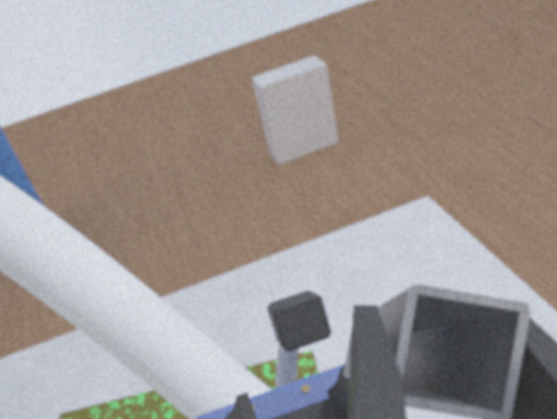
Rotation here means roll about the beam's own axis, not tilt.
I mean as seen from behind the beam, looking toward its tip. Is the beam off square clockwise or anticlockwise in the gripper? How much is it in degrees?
Clockwise, 10°
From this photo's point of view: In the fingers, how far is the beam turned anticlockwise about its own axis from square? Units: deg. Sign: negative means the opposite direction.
-10
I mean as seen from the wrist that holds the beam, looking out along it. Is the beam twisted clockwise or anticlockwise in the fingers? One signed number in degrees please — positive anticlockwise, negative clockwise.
-10
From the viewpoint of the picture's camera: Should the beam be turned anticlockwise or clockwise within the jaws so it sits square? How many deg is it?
Anticlockwise, 10°
